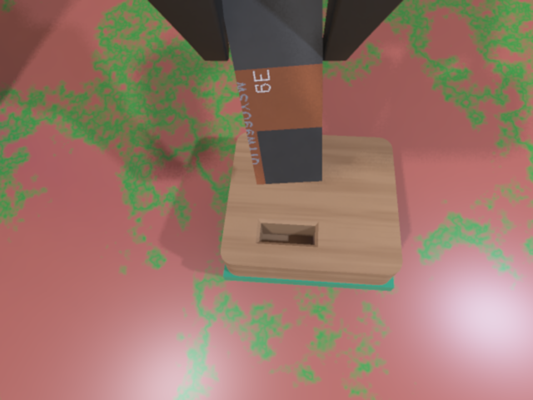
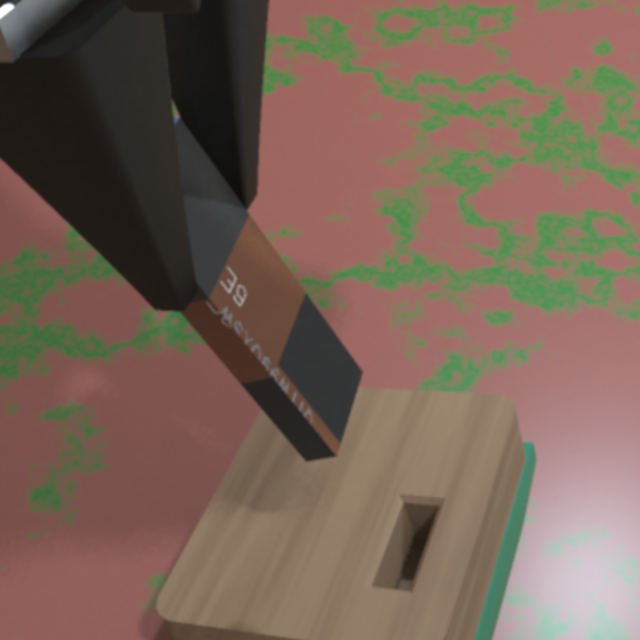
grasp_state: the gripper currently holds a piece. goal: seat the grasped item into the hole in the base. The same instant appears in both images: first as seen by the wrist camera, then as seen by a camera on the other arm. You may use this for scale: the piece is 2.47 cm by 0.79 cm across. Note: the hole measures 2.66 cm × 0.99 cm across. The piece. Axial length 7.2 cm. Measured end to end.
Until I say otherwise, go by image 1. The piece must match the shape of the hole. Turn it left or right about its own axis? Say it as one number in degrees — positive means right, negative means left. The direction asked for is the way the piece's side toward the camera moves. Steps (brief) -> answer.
Across its tip, its midline runs from (258, 178) to (320, 174)
Matched to the hole, that would run from (259, 176) to (320, 176)
So it's rolled about 4° right
So: -4

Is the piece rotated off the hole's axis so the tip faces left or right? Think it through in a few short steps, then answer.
Tip at (289, 176)
50 mm back along its center line: (277, 52)
If it were straight, that would be at (290, 80)
The difference has a component of 14.0 px left
At about 3.69 px/mm, that's 14.0 / 3.69 = 3.8 mm
Its tail end leans asin(3.8 / 50) = 4° that way, so its tip points right
So: right

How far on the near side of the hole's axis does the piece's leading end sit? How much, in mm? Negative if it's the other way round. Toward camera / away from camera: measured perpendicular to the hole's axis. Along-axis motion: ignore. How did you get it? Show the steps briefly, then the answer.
Image 1: tip at (289, 176), hole at (287, 232)
Image 2: tip at (336, 417), hole at (405, 541)
Let g be the gap along the axis, d the offset away from image 1's camera, and s the offset to the right in image 1
s ≈ 0.5 mm
In image 1 it looks 21.5 mm out along the axis: 0.36 g + 0.93 d = 21.5
In image 2 it looks 30.7 mm out along the axis: 0.66 g + 0.37 d + 0.66 s = 30.7
Solving: g = 42.2 mm, d = 6.8 mm
So: -6.8

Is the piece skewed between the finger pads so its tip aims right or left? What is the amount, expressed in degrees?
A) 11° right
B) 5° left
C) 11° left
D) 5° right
D

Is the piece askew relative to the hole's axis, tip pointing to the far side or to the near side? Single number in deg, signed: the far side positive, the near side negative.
-14

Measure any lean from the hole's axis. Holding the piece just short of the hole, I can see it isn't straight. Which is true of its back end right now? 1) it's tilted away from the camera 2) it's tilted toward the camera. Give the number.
1
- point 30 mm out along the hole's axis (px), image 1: (287, 205)
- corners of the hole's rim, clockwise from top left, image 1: (260, 221), (315, 224), (314, 243), (258, 240)
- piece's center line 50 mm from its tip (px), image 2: (207, 250)
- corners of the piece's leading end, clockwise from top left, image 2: (336, 381), (361, 375), (336, 456), (309, 461)
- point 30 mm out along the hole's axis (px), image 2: (376, 458)
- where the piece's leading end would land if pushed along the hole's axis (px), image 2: (380, 537)
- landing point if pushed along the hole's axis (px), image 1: (288, 220)

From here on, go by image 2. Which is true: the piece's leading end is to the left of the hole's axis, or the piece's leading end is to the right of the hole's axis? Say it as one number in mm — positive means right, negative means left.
-5.4

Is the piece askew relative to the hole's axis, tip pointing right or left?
right
